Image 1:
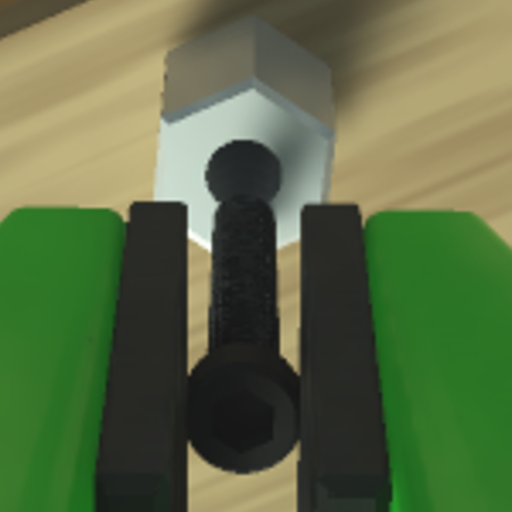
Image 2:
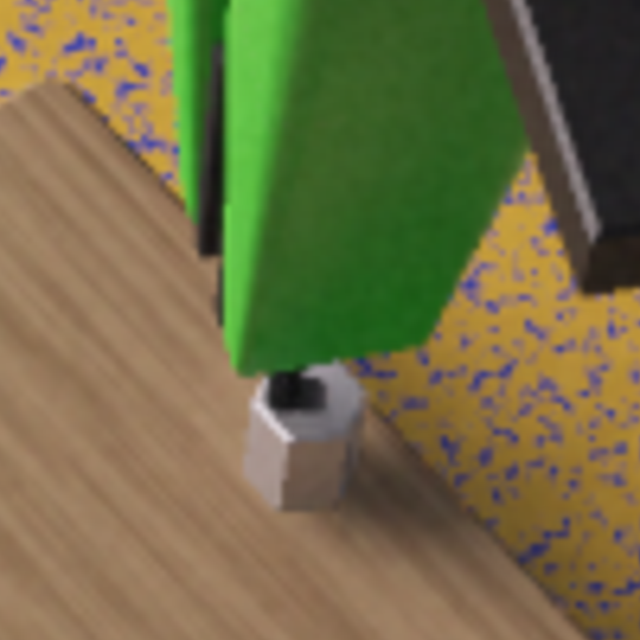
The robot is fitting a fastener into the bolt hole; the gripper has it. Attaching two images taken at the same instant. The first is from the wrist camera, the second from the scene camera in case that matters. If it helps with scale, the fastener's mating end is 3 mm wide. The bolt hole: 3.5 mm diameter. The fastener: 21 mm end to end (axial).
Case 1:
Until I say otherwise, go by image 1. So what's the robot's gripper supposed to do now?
Shift the fastener 2.2 mm toward the camera. Then slide it straight in.
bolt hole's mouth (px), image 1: (243, 175)
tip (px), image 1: (244, 222)
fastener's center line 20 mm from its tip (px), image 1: (243, 413)
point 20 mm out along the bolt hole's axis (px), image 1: (242, 358)
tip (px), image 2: (282, 399)
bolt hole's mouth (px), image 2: (310, 395)
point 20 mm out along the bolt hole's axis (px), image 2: (332, 242)
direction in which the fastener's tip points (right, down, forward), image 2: [-0.01, 0.46, 0.89]
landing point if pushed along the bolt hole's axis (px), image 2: (282, 400)
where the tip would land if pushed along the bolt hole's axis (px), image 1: (244, 221)
